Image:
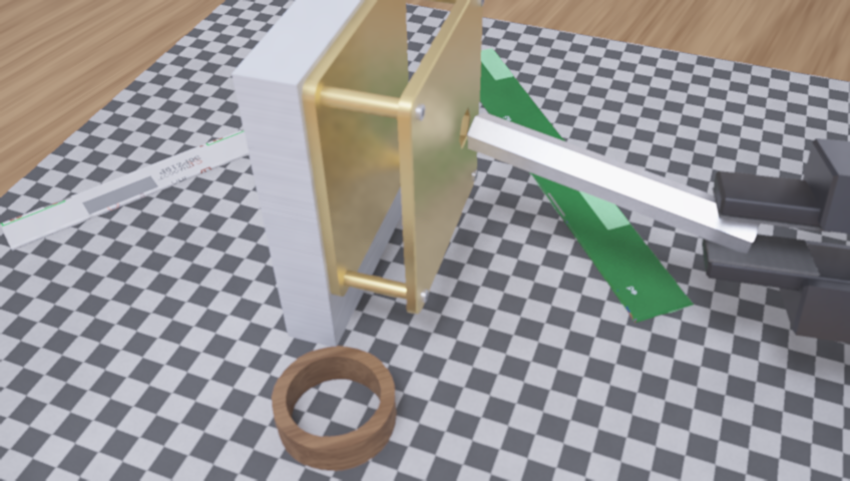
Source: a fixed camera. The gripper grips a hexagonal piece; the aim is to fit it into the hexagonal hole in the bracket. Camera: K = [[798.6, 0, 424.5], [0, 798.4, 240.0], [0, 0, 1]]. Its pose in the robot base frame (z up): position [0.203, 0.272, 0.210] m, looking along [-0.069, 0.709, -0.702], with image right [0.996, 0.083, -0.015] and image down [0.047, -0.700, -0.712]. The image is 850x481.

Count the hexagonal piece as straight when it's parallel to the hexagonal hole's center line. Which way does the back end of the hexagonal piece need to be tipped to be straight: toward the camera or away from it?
The back end needs to be tipped away from the camera.

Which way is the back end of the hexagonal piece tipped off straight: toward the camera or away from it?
The back end is tipped toward the camera.

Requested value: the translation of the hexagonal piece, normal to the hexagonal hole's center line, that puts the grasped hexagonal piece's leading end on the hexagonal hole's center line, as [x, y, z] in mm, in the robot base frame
[0.2, 0.9, -0.5]

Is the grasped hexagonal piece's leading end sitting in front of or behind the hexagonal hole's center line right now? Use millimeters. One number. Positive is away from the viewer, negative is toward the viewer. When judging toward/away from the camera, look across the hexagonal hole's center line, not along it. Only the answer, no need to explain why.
-1

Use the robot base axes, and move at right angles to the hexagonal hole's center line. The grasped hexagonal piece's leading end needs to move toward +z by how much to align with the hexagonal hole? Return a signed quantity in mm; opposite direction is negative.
0

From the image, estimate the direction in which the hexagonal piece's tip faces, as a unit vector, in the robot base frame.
[-0.90, 0.42, 0.05]

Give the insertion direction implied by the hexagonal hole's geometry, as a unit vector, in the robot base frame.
[-0.98, 0.22, 0.00]

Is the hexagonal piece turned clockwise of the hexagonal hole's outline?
Yes.

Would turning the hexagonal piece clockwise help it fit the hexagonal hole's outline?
No.
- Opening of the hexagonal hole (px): [465, 127]
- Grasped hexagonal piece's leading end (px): [475, 130]
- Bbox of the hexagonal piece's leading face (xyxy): [467, 112, 483, 147]
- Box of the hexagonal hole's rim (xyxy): [459, 108, 470, 147]
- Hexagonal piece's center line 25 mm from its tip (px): [548, 157]
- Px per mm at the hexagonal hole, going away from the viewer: 0.6
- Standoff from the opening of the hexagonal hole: 4 mm
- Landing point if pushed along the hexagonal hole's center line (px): [464, 128]
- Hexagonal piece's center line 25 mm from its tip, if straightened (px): [554, 144]
